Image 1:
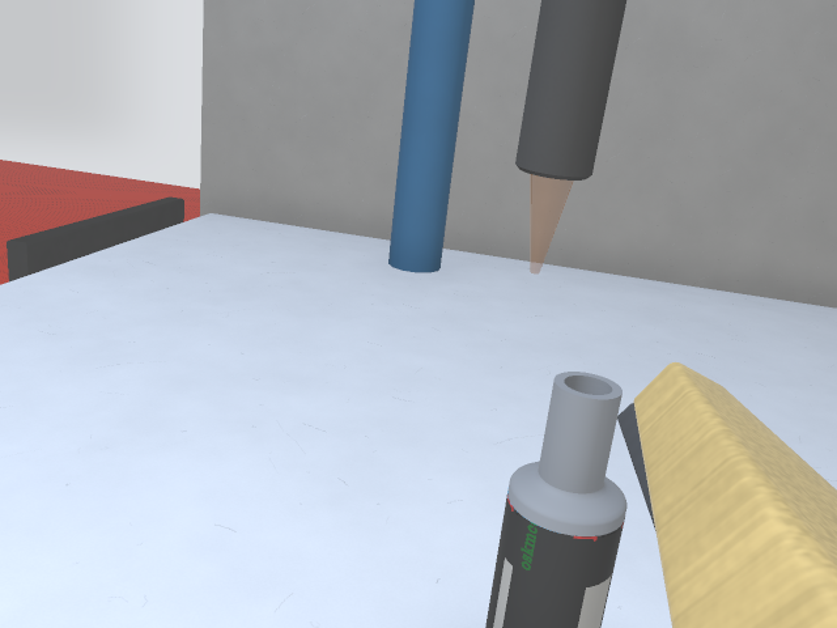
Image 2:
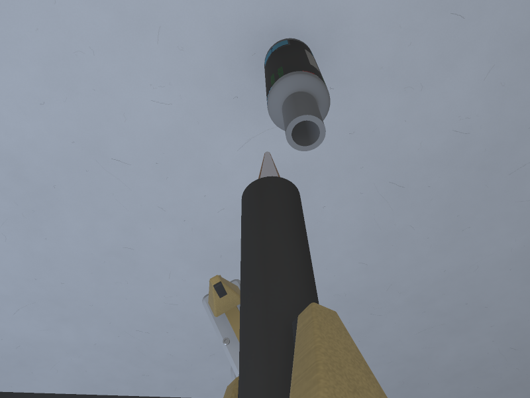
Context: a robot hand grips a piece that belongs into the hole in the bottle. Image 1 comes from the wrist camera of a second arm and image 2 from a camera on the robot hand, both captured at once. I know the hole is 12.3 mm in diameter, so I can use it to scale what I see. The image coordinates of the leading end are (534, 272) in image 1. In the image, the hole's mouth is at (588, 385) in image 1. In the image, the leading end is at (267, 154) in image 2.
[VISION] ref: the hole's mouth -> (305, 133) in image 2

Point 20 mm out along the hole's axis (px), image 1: (602, 311)
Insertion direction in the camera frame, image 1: [-0.11, 0.95, 0.31]
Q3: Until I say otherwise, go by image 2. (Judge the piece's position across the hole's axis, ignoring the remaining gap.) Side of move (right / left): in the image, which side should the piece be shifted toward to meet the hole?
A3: Right
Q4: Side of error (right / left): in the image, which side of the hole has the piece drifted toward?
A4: Left
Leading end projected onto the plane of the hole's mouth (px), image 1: (519, 368)
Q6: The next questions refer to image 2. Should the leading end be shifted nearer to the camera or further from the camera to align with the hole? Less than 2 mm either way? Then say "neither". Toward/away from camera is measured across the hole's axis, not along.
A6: Further
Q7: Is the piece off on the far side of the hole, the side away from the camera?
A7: No
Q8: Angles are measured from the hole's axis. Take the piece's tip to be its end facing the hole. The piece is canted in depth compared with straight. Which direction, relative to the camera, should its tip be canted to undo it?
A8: Away from the camera
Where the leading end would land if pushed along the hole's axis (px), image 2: (265, 123)
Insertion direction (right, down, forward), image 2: [-0.02, -0.60, 0.80]
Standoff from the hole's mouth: 26 mm
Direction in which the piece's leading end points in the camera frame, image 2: [-0.04, -0.64, 0.77]
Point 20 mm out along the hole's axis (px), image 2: (311, 157)
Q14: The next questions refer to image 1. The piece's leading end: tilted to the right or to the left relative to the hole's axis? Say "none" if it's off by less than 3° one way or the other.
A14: none
